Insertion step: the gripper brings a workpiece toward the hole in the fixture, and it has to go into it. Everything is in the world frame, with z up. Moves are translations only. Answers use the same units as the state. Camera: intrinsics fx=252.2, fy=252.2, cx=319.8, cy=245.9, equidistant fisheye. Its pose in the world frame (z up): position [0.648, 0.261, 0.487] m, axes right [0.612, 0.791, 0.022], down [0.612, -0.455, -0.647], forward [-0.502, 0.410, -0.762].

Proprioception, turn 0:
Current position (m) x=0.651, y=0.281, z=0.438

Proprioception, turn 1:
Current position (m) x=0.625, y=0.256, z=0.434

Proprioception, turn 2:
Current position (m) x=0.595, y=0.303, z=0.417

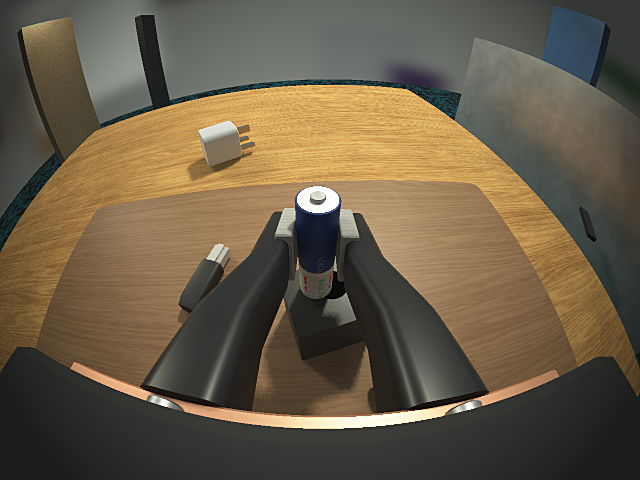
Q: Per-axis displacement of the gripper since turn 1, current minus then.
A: x=-0.030, y=0.047, z=-0.017
